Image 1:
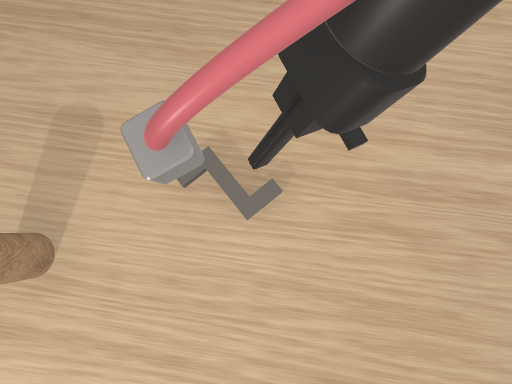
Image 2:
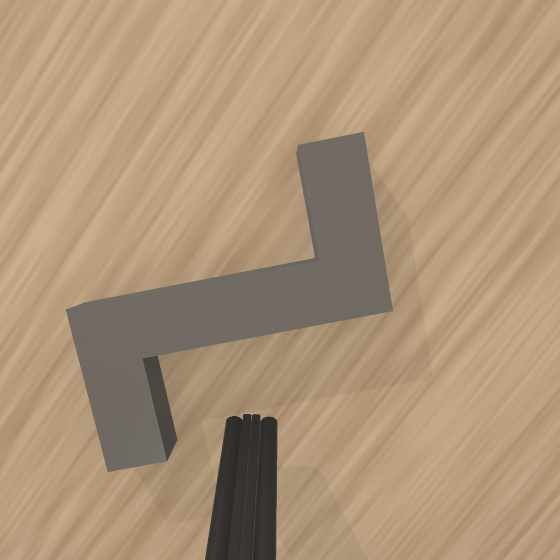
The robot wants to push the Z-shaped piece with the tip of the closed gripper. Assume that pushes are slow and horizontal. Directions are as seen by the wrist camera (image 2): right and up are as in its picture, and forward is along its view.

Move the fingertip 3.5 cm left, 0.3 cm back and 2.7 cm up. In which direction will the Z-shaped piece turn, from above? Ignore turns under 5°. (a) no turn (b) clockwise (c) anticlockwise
b
